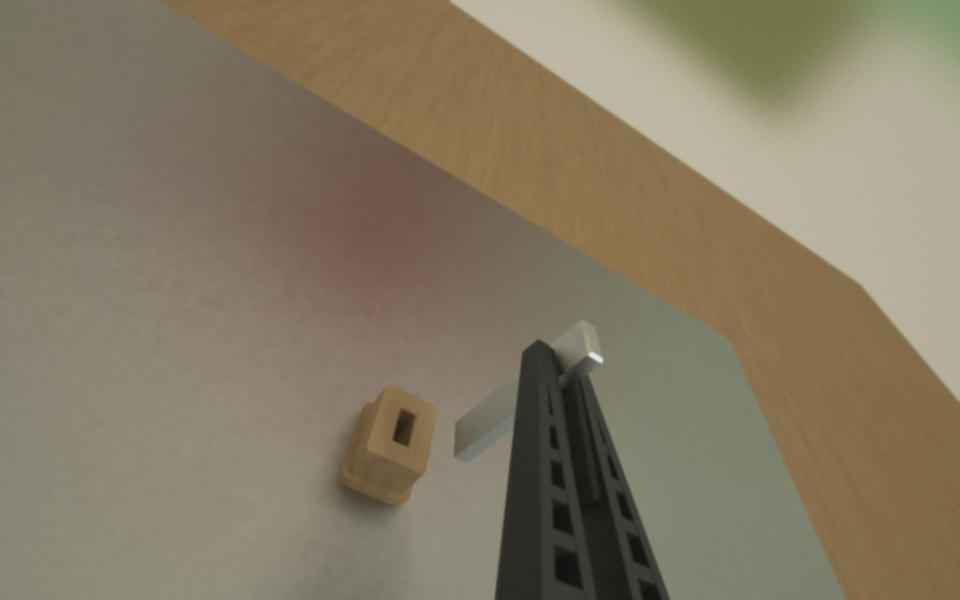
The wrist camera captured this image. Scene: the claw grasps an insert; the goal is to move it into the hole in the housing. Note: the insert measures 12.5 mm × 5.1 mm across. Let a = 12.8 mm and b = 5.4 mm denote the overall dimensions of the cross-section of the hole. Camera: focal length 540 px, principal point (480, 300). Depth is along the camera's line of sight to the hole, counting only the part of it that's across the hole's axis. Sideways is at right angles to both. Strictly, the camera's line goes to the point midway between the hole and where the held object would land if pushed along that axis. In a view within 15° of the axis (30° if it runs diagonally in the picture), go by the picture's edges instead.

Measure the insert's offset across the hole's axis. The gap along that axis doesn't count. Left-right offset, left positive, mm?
-15.8 mm

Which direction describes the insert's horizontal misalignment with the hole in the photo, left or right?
Right

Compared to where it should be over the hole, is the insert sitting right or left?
right

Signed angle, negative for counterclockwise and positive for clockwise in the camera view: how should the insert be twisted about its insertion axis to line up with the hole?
6°

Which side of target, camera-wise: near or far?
Near.

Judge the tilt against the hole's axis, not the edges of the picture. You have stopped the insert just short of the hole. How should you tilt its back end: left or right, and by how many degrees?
Left, 6°

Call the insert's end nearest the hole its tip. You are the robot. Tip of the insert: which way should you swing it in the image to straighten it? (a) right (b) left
a

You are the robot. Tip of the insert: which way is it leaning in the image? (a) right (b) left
b
